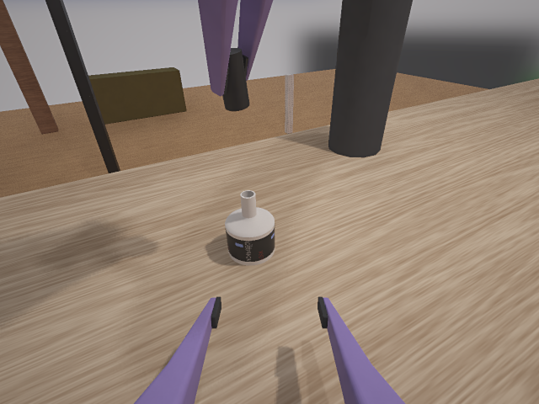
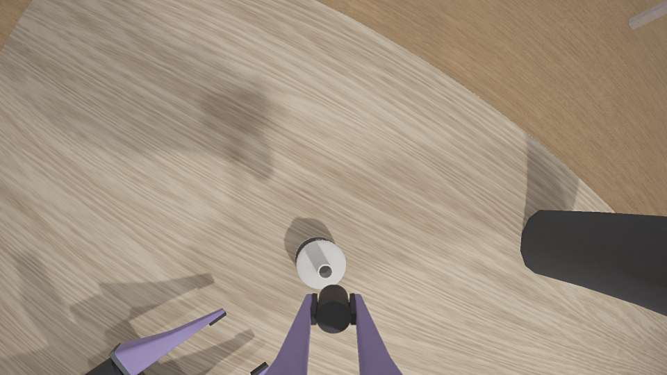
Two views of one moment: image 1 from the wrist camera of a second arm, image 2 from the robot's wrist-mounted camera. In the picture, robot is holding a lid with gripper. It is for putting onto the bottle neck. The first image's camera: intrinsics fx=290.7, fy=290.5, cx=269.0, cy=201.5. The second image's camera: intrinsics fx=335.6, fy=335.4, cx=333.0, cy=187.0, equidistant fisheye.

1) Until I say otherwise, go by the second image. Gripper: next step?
Swing the lid's rear end 9° to the right, pivoting on its leading end. Move the lid 4.0 mm to the right. Then push it straight on.
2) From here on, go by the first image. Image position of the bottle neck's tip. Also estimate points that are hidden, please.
(247, 194)
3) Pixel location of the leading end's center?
(237, 106)
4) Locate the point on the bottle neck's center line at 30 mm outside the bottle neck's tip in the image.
(245, 155)
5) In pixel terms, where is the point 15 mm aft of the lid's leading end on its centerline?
(232, 80)
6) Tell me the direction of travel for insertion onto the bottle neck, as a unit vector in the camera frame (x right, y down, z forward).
[0.02, 0.84, 0.55]
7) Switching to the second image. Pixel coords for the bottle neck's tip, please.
(325, 271)
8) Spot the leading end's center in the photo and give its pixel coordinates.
(333, 298)
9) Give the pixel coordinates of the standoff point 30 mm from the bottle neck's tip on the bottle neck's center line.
(331, 282)
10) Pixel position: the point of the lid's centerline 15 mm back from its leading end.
(333, 307)
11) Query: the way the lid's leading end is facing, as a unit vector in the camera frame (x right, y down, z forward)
[0.00, 0.04, 1.00]
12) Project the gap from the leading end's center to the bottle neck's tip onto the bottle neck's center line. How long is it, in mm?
63.5 mm
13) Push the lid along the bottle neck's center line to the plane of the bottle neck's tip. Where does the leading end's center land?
(319, 272)
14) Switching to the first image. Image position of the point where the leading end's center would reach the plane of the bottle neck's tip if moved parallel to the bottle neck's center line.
(244, 196)
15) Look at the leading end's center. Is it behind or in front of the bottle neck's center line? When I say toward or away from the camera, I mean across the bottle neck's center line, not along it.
In front
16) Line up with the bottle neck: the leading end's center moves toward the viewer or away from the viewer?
Away
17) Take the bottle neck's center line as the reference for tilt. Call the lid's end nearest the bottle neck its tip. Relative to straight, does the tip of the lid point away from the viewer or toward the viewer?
away
